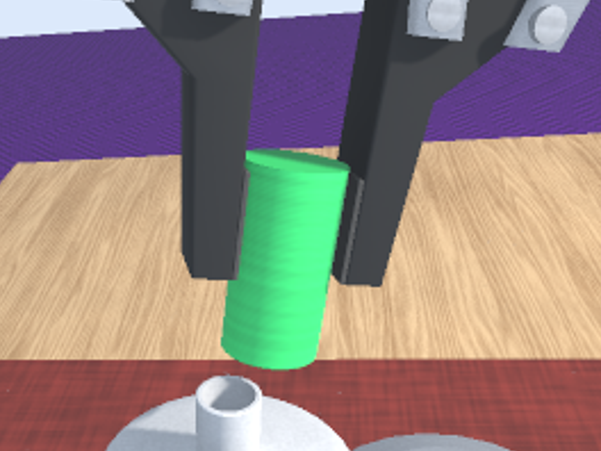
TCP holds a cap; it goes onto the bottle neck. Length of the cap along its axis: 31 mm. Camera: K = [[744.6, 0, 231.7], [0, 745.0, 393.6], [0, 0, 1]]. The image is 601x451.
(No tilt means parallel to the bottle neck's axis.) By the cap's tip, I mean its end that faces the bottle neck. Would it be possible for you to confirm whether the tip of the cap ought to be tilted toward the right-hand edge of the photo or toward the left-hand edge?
It ought to be tilted toward the right-hand edge.
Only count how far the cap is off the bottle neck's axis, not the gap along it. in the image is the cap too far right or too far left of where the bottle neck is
too far right
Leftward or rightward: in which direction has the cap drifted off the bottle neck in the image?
Rightward
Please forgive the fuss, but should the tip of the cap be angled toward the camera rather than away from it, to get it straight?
No
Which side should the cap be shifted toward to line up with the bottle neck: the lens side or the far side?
the lens side
